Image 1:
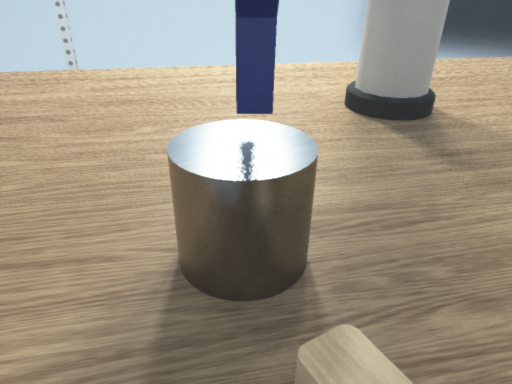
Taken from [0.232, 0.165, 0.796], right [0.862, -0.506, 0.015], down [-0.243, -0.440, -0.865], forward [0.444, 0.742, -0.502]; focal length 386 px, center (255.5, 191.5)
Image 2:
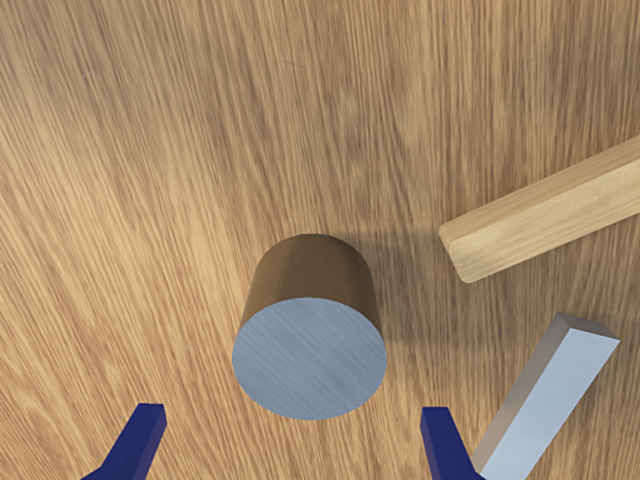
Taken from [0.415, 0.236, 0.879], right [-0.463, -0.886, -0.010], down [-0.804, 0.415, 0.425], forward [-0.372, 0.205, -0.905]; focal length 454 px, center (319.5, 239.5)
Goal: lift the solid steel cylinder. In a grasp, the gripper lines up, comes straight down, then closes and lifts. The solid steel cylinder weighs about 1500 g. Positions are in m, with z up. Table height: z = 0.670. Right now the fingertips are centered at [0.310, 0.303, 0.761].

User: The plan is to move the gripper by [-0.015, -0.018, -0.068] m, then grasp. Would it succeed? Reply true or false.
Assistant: false

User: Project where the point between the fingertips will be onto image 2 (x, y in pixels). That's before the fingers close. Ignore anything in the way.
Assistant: [348, 315]

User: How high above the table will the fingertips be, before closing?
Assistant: 0.023 m
